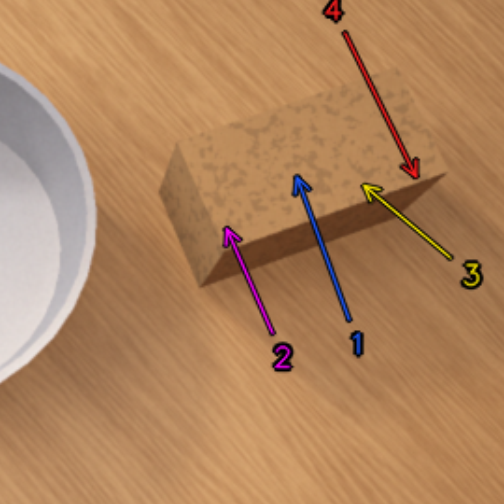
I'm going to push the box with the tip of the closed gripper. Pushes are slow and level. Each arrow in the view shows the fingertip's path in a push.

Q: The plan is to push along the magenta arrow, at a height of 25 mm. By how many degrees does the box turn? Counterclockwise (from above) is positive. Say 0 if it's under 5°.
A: -14
